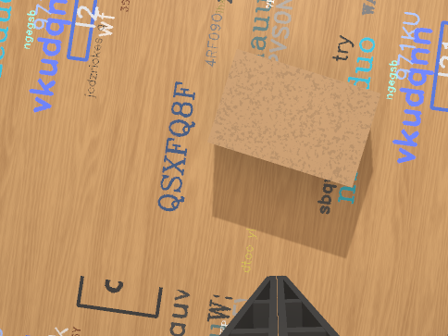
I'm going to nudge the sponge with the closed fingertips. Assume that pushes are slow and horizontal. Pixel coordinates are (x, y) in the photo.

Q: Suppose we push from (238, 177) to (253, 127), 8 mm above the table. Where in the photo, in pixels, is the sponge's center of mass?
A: (293, 119)

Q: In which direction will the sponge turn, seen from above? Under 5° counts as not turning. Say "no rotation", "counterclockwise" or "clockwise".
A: clockwise
